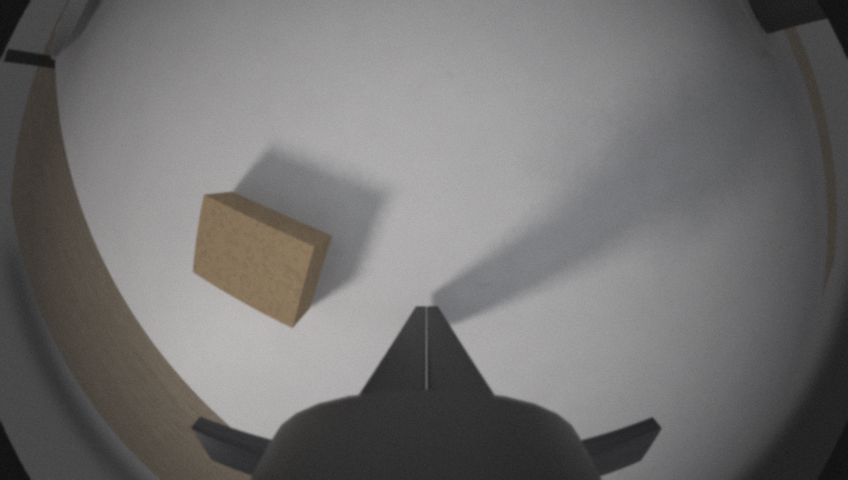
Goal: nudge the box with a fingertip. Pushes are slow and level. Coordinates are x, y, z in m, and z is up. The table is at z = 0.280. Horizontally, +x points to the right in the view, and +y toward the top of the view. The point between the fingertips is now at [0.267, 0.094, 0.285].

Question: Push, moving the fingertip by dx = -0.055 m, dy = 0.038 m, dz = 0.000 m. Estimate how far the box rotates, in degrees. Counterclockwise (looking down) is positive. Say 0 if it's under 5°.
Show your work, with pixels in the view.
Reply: The push goes from [426, 321] to [310, 244].
In the view, it goes mostly left.
The center of mass is at [256, 254]. Projected to the push's height, it's at [263, 251].
The push's line passes above the center of mass.
Pushing left, above the center of mass, turns it counterclockwise.
Answer: 18

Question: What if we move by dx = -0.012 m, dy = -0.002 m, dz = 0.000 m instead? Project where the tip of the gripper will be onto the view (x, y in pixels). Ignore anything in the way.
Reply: [401, 325]

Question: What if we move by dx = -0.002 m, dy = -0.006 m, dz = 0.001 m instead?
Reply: [422, 333]

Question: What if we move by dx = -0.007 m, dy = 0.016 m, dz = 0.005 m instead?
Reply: [411, 295]
